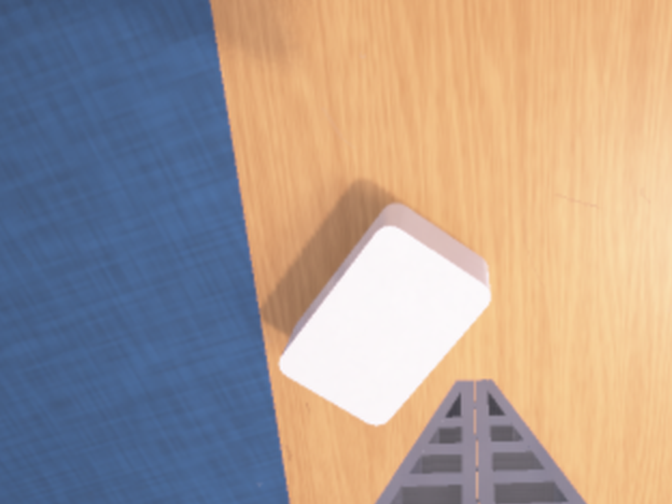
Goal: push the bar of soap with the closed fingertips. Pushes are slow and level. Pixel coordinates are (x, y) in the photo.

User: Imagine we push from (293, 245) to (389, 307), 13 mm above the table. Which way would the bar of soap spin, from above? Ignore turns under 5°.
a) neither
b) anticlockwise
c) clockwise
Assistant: c
